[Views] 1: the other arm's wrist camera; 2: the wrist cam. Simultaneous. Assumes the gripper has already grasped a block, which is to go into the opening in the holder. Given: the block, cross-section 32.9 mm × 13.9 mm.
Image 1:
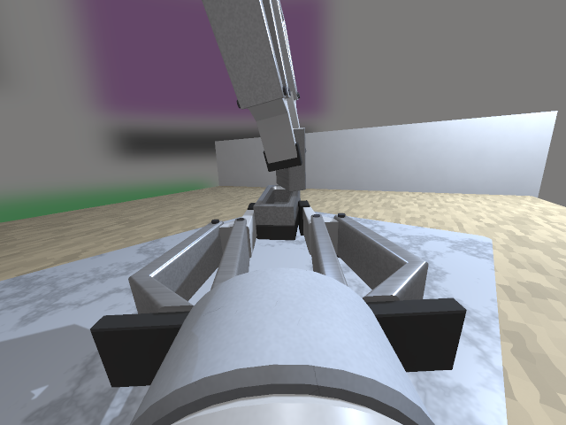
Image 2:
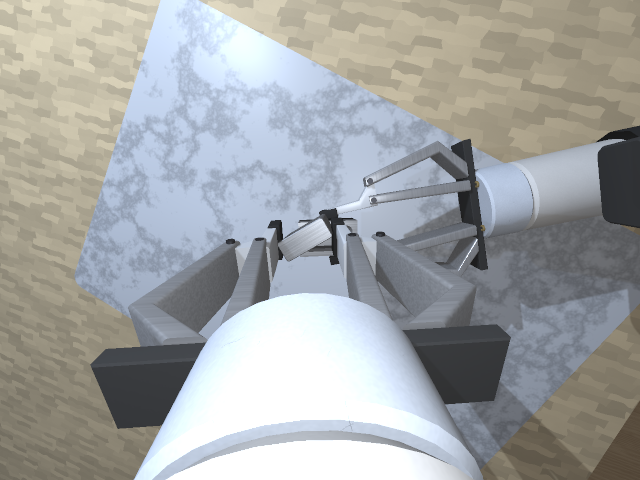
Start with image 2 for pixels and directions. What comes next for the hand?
Swing the block's tail end 5.1° to the right, pivoting on its leading end. Turn it 28.3° clockwise, as seen from its tail end. Move the block 14 mm to the right and 6 mm toward the bottom of the picture. Then slide it straight in.
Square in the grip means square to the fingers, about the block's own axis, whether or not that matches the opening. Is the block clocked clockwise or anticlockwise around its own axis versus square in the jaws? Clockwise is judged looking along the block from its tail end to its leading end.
Anticlockwise
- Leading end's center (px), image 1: (290,186)
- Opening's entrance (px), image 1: (279,194)
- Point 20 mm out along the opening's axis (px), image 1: (277,168)
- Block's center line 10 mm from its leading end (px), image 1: (289,174)
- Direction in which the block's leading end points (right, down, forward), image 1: [0.05, 0.94, 0.33]
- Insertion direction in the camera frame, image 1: [0.06, 0.91, 0.41]
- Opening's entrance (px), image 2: (328,238)
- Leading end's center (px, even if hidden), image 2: (310,231)
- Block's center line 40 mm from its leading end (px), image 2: (305,239)
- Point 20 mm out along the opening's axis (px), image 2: (330,243)
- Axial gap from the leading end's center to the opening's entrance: 2 mm
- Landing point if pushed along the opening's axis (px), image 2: (310,230)
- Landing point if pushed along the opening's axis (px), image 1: (290,188)
